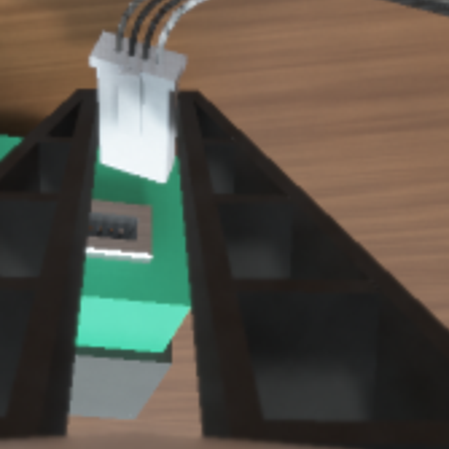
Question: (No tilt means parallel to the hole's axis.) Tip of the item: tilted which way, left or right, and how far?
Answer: 11° to the right
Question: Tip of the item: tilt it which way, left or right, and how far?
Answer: 11° to the left
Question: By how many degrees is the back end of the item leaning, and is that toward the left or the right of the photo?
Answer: 11°, toward the left.
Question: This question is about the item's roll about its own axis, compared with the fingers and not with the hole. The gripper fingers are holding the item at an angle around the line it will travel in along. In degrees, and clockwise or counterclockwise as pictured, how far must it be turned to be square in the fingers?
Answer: 21 degrees, counterclockwise
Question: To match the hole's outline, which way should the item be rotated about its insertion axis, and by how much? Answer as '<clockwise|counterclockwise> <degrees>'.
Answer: counterclockwise 20
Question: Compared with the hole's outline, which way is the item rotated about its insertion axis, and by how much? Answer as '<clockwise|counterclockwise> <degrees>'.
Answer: clockwise 20
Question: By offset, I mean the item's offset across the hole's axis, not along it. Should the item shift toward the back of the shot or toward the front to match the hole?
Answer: Toward the back
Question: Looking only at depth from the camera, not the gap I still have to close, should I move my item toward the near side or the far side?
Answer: Toward the far side.
